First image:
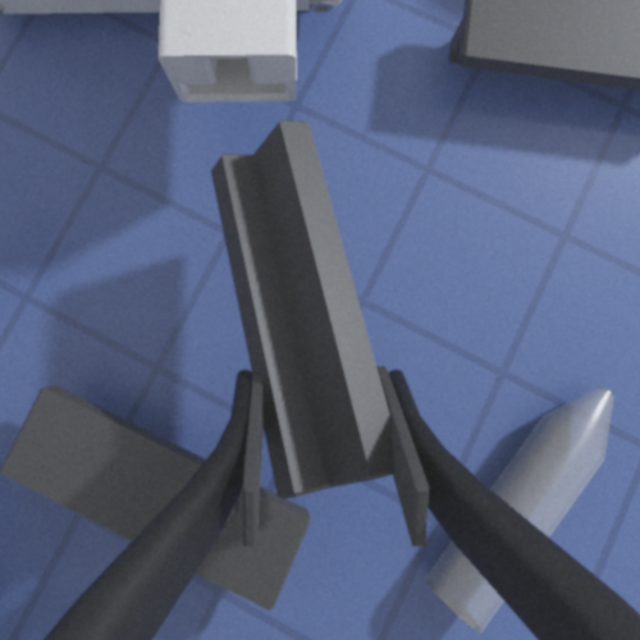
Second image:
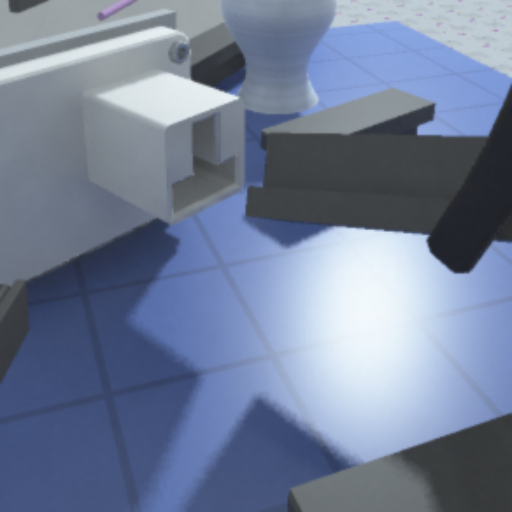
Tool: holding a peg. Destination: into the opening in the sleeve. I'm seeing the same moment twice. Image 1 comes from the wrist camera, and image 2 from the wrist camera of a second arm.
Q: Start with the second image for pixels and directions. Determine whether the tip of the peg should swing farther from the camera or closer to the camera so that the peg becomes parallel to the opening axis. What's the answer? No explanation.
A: farther

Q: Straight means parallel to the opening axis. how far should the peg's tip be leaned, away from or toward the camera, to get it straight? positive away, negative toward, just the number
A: +4°

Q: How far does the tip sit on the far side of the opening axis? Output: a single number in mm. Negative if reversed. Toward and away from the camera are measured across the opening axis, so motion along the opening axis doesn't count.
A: 8.2

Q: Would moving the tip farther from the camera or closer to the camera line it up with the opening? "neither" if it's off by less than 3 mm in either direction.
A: closer

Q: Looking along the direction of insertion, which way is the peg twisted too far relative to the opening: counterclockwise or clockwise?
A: clockwise

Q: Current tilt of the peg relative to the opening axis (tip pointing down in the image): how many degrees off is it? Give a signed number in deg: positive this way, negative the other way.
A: 17

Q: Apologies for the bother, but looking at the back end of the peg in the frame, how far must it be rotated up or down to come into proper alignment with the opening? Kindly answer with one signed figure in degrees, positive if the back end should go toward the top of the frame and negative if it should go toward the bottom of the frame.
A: -17°

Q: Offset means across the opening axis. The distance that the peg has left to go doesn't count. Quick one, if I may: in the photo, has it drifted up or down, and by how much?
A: Up, 2.5 mm

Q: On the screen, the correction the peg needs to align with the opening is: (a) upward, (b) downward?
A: (b) downward
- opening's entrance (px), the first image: (232,80)
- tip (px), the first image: (272,145)
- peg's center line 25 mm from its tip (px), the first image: (299,255)
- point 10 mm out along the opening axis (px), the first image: (232,126)
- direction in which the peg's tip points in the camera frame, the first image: [-0.22, -0.91, 0.36]
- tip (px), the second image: (269,176)
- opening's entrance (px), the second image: (207,160)
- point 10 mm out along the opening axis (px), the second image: (236,173)
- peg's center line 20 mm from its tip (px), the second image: (345,180)
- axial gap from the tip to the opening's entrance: 13.2 mm
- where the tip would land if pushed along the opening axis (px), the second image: (230,159)
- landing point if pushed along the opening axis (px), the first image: (272,84)

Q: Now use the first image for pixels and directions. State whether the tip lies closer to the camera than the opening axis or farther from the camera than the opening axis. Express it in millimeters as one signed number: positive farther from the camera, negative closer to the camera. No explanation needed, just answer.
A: 2.1

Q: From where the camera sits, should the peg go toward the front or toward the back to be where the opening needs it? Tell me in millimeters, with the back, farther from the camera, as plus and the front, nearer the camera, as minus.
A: -2.1 mm

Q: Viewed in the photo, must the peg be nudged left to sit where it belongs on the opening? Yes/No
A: Yes
